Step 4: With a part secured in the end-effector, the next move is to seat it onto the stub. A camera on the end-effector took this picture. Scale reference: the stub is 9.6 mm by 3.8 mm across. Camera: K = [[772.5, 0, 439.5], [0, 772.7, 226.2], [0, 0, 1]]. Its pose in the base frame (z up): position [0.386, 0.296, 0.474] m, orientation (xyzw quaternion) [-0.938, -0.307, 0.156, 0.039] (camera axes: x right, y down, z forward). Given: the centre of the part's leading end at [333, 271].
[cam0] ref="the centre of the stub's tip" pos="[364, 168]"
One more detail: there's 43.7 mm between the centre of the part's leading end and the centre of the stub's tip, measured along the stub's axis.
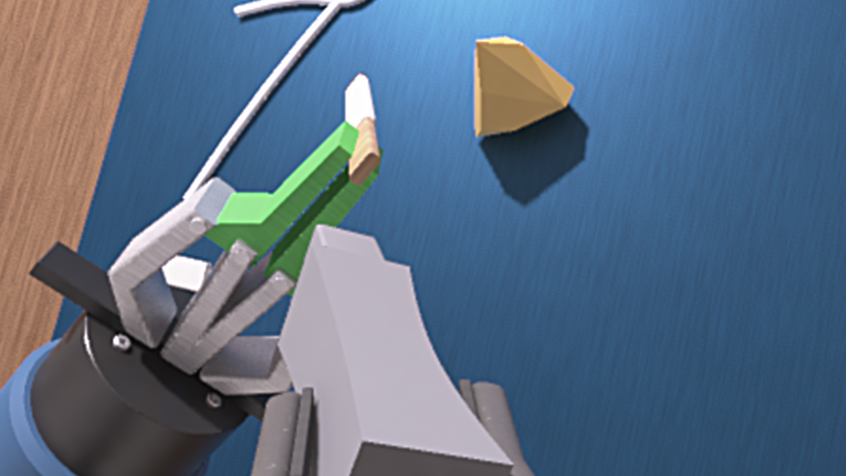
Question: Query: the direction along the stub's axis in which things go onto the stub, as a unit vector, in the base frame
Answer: [-0.57, 0.18, -0.80]
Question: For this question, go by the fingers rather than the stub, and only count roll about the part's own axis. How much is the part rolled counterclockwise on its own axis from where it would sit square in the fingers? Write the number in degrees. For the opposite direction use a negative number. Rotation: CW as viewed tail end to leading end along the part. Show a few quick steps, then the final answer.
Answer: Across its leading end, its midline runs from [303, 264] to [362, 278]
Square in the fingers, that would run from [301, 274] to [364, 267]
So it's rolled about 21° clockwise
Answer: -21
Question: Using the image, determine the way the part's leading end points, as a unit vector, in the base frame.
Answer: [-0.67, 0.12, -0.73]
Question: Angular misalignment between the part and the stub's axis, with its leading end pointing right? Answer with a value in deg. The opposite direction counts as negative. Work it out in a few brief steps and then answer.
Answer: Leading end at [333, 271]
50 mm back along its center line: [373, 406]
If it were straight, that would be at [328, 401]
The difference has a component of 45.5 px right
At about 6.82 px/mm, that's 45.5 / 6.82 = 6.7 mm
Its tail end leans asin(6.7 / 50) = 8° that way, so its leading end points left
Answer: -8
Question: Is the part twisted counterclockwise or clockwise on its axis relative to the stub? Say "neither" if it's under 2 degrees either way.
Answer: counterclockwise
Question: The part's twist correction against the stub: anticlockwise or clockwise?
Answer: The twist correction is clockwise.
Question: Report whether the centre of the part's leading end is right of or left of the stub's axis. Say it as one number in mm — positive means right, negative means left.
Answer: -7.6
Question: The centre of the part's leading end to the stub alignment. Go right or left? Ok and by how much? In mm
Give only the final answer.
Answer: 7.6 mm right
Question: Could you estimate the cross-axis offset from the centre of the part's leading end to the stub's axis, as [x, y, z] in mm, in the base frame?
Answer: [1.2, 12.5, 1.9]
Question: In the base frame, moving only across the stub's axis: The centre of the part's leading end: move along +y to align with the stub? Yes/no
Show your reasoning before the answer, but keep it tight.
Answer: Move right ≈ 7.6 mm, along [0.71, 0.60, -0.37]
Move farther from the camera ≈ -10.2 mm, along [0.41, -0.78, -0.47]
y: 7.6 × 0.6 + -10.2 × -0.78 = 12.5 mm
Answer: yes
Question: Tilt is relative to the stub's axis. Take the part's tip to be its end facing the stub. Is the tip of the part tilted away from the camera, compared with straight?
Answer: No
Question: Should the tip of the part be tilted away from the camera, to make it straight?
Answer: Yes
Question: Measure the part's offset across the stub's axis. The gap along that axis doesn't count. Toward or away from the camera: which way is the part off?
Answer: Away from the camera
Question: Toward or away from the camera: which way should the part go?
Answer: Toward the camera
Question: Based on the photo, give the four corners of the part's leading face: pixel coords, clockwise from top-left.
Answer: [316, 222], [376, 238], [348, 317], [289, 304]
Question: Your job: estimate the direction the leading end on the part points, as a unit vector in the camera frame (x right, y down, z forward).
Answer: [-0.25, -0.35, 0.90]
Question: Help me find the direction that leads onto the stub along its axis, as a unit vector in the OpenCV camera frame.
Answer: [-0.11, -0.33, 0.94]
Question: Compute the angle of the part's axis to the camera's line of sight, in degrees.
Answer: 25
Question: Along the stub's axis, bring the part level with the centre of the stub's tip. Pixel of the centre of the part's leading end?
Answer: [335, 207]
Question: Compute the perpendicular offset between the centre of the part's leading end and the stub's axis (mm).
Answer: 12.7
